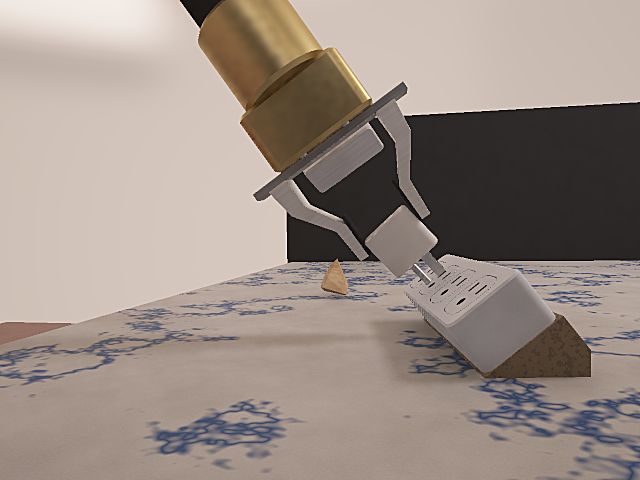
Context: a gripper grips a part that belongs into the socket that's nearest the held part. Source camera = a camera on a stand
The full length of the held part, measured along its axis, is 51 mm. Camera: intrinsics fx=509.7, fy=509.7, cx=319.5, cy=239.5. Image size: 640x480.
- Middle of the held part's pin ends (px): [435, 277]
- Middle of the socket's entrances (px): [438, 279]
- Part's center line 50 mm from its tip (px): [384, 224]
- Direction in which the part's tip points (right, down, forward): [0.69, 0.72, -0.01]
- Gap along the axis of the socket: 2.5 mm
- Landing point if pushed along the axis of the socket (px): [438, 280]
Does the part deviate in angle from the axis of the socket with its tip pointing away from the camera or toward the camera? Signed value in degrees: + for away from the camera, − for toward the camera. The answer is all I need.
0
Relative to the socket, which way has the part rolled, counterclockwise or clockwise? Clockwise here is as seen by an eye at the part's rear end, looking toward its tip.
Clockwise
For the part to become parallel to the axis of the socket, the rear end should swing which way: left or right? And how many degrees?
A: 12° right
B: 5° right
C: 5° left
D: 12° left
B
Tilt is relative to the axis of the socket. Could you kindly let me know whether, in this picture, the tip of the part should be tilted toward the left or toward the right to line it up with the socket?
The tip should be tilted toward the left.
